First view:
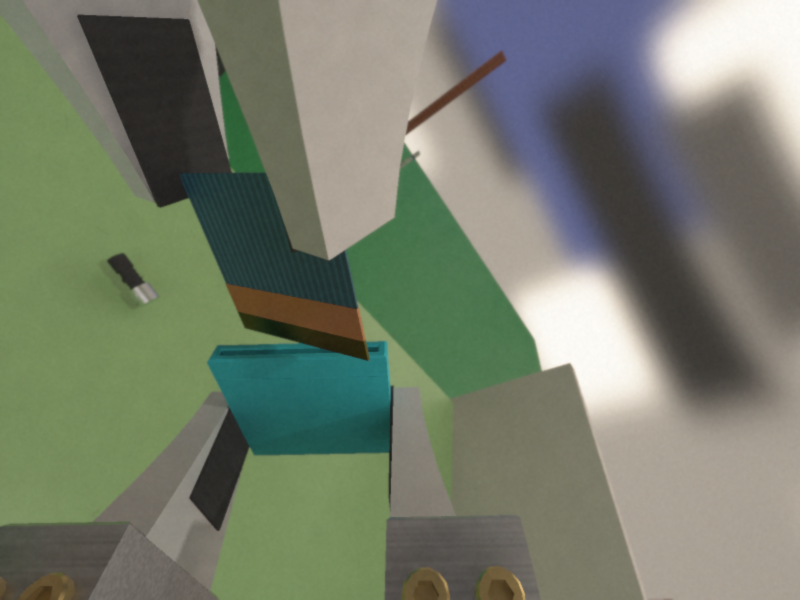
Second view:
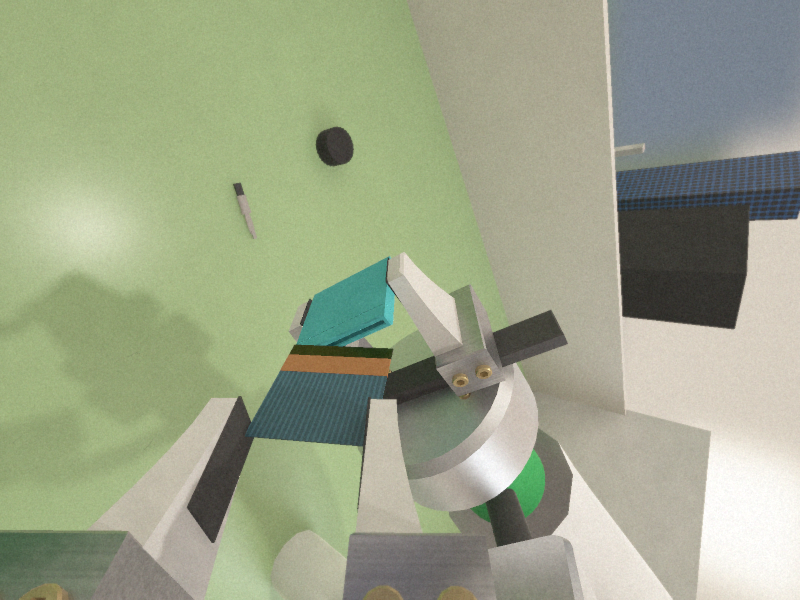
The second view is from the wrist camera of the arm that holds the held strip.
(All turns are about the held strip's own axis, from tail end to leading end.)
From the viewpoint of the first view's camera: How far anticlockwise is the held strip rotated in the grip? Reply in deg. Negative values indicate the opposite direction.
5
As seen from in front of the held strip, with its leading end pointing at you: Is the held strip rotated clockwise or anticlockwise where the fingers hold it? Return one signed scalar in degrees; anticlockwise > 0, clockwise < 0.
-5
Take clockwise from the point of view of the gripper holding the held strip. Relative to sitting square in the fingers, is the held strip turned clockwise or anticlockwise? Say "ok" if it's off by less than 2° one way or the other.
anticlockwise
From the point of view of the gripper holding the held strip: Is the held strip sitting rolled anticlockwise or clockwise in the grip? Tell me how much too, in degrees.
5° anticlockwise
